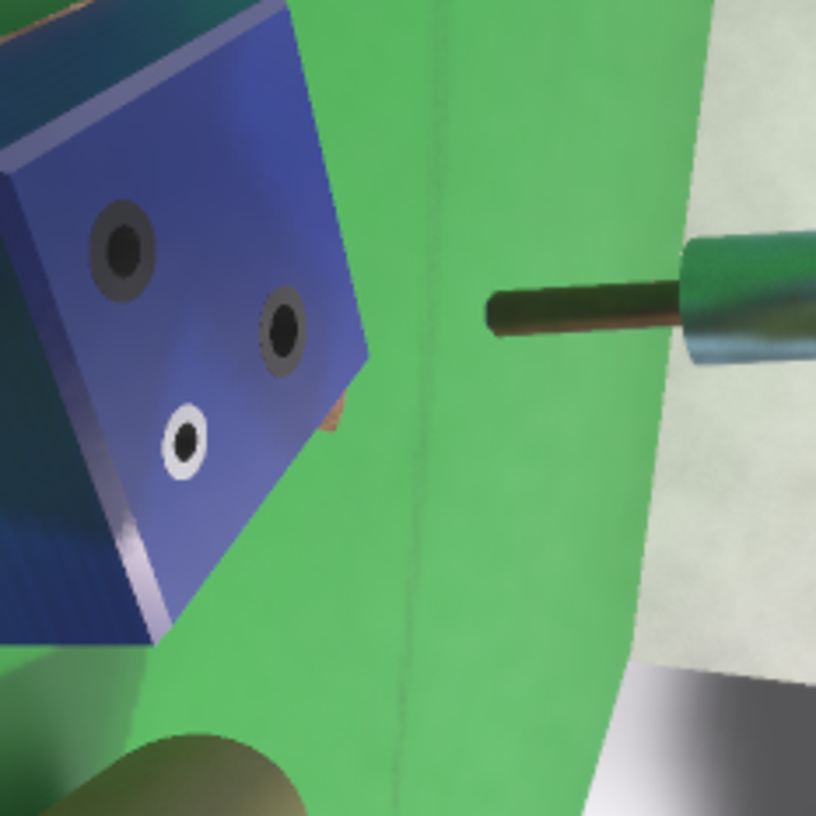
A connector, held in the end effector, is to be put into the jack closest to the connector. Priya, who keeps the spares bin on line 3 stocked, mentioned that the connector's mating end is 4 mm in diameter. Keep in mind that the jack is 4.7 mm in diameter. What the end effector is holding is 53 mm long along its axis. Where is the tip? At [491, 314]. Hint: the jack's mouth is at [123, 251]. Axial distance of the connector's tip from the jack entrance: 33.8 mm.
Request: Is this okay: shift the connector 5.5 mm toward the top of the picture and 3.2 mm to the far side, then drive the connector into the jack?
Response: Not yet. Tilt the connector's tail end 3 degrees toward the bottom of the picture and 5 degrees to the far side, pivoting on its tip. Then make that move, and guide it straight in.

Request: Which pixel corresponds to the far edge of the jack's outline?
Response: [140, 252]

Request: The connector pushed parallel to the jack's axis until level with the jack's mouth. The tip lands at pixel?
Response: [97, 314]

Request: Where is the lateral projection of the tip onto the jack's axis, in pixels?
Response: [504, 251]

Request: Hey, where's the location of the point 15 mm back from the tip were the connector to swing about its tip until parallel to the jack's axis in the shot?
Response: [665, 314]
